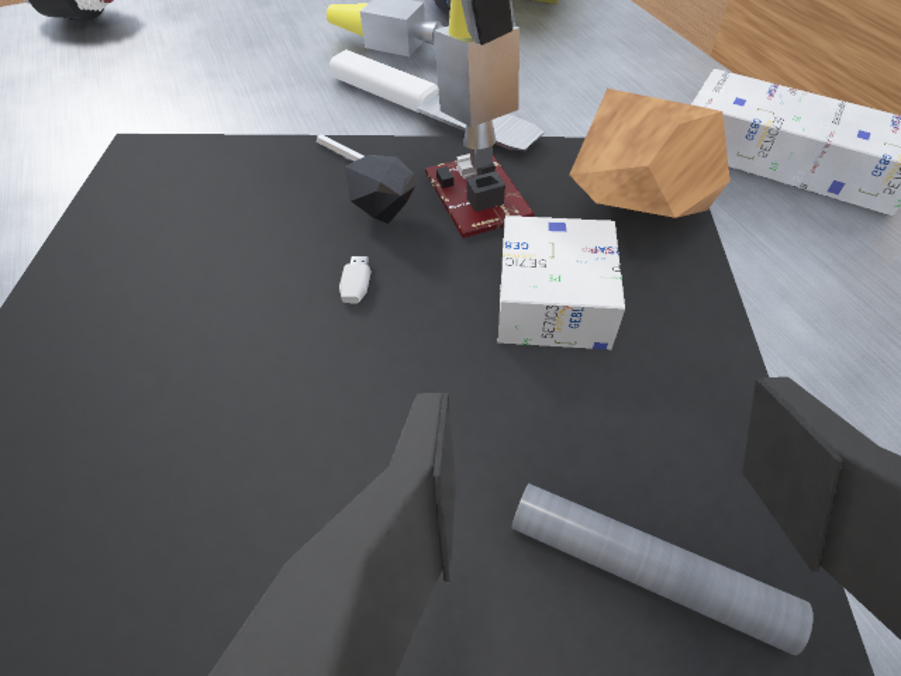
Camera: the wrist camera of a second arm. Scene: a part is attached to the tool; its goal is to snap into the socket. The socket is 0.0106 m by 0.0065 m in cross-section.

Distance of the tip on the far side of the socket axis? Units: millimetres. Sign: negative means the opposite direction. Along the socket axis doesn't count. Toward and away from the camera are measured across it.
+5.1
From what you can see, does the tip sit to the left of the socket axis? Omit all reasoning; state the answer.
yes
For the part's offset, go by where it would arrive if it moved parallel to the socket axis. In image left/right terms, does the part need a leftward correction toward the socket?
No
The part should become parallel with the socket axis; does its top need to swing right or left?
right
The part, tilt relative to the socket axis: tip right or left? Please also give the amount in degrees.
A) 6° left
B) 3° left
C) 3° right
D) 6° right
C
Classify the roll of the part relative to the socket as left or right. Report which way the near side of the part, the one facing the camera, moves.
right
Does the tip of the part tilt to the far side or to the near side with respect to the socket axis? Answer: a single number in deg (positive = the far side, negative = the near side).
-9
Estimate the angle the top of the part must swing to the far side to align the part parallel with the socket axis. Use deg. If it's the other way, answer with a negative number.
-9
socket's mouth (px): (485, 181)
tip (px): (480, 163)
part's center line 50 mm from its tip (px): (477, 50)
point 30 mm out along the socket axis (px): (487, 124)
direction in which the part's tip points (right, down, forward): [0.06, 0.72, 0.69]
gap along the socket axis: 6.2 mm
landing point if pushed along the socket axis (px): (480, 174)
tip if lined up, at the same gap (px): (486, 170)
